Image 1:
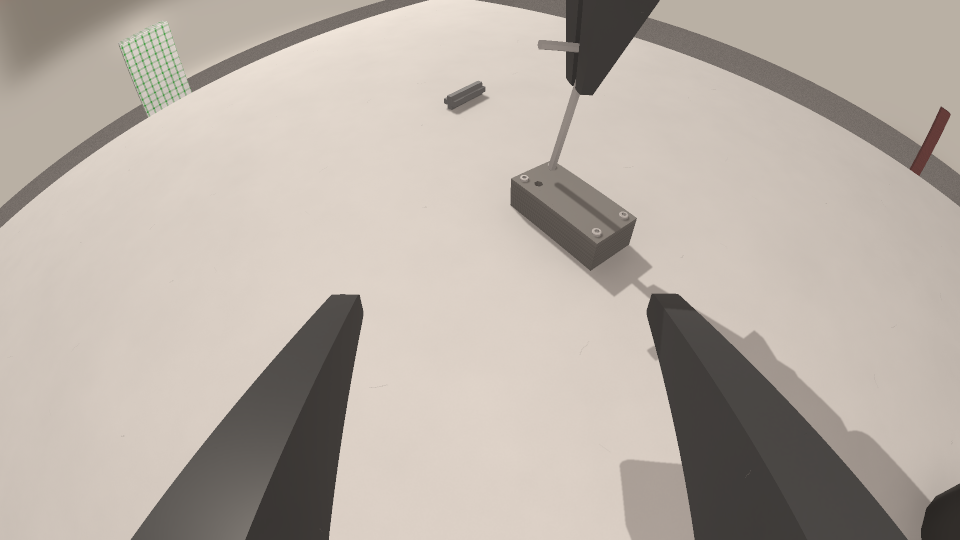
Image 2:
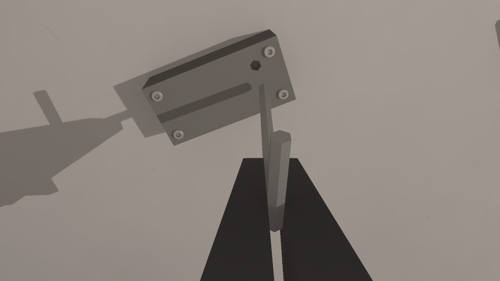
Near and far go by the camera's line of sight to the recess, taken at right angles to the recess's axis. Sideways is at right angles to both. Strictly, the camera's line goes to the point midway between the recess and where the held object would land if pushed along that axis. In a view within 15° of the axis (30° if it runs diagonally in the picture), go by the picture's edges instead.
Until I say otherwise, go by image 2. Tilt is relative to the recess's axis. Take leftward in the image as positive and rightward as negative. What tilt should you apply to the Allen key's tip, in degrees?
9°

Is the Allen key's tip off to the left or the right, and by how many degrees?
The right, 9°

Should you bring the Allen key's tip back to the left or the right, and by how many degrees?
The left, 9°

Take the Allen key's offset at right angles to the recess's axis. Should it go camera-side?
Yes.

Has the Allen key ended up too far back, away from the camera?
Yes

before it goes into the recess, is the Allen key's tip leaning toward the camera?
yes

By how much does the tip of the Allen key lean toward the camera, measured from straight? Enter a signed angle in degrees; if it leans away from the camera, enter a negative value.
5°

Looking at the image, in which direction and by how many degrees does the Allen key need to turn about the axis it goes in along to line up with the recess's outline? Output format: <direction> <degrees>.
counterclockwise 20

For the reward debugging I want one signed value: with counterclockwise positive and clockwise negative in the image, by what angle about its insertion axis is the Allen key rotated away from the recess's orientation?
-20°
